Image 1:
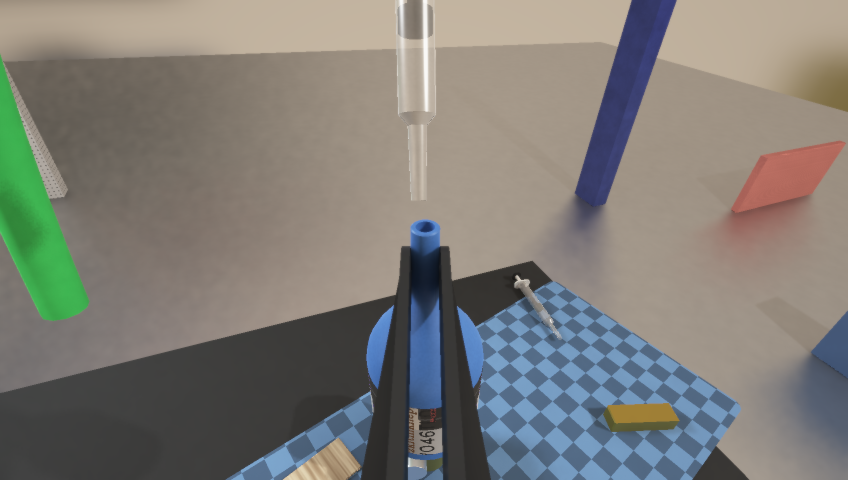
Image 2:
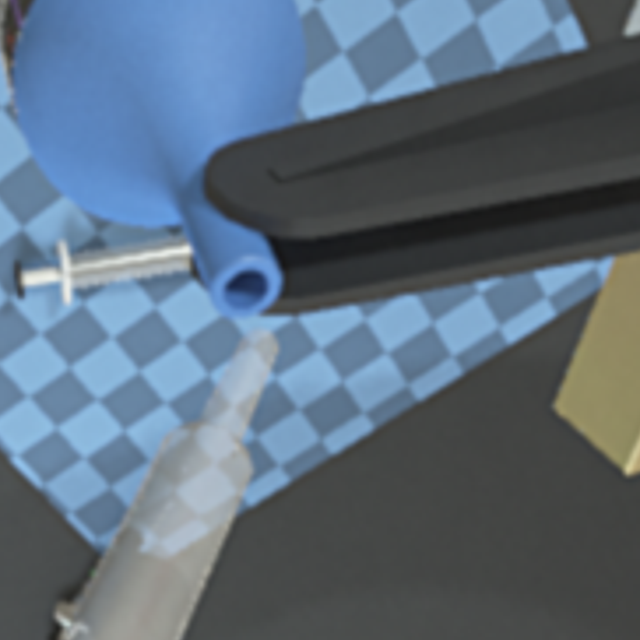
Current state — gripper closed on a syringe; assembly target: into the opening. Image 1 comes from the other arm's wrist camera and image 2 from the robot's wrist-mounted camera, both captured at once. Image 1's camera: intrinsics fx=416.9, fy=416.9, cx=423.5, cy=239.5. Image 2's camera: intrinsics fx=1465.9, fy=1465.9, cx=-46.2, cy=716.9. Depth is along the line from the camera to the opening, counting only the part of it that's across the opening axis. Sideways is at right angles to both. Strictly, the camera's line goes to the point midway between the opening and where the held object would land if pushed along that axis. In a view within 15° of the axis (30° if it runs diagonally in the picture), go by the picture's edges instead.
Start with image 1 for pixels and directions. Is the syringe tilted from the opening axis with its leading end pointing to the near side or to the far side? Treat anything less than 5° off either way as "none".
Near side

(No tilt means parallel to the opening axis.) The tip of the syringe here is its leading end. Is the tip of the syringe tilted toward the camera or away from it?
toward

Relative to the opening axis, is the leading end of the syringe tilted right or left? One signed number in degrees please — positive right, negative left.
1

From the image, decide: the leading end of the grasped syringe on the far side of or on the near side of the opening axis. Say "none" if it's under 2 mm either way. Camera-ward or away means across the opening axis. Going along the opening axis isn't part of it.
none
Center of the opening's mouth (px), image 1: x=425, y=226
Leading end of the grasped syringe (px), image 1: x=418, y=200
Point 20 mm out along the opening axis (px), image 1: x=425, y=163
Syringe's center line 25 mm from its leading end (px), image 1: x=417, y=108
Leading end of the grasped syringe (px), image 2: x=260, y=344
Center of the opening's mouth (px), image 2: x=246, y=289
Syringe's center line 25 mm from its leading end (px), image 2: x=201, y=470
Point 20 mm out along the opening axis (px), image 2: x=286, y=388
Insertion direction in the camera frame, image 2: [-0.10, -0.75, 0.65]
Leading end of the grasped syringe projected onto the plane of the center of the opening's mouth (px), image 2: x=243, y=302
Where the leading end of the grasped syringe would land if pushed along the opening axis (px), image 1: x=419, y=226

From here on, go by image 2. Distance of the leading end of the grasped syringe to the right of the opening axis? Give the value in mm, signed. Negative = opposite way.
-0.9
